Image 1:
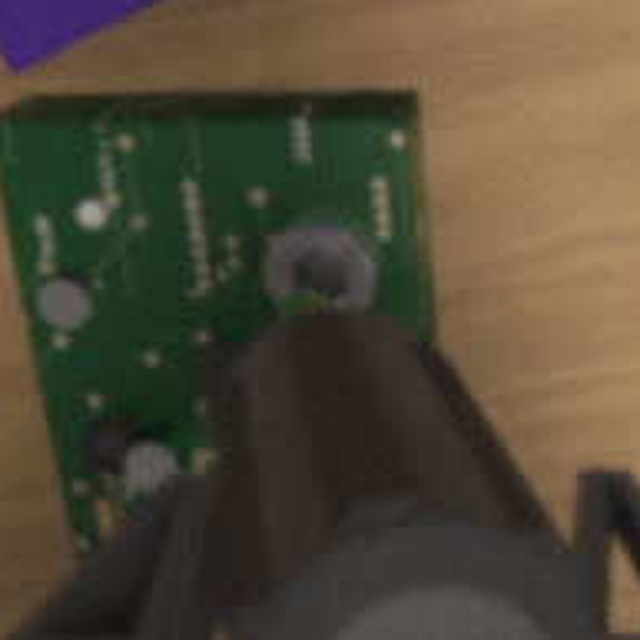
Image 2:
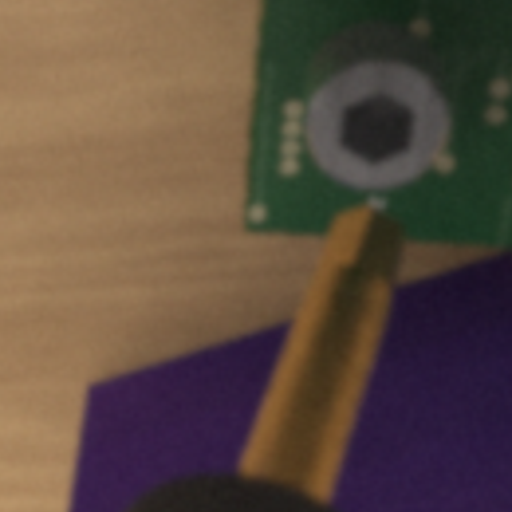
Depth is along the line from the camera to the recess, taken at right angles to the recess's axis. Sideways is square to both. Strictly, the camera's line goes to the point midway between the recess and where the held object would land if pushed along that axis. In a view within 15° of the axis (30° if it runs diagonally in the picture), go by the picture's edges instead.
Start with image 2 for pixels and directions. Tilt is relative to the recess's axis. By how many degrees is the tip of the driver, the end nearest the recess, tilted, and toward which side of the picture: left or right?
13° to the right
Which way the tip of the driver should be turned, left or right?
It should be turned to the left.
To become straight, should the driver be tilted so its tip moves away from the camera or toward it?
It should be tilted so its tip moves away from the camera.
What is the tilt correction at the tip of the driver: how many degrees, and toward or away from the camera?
2° away from the camera
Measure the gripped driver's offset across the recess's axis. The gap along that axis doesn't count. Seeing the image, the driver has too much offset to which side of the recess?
The left
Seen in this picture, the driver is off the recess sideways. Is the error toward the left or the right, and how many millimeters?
Toward the left, 1.3 mm
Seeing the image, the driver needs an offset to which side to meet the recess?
The right
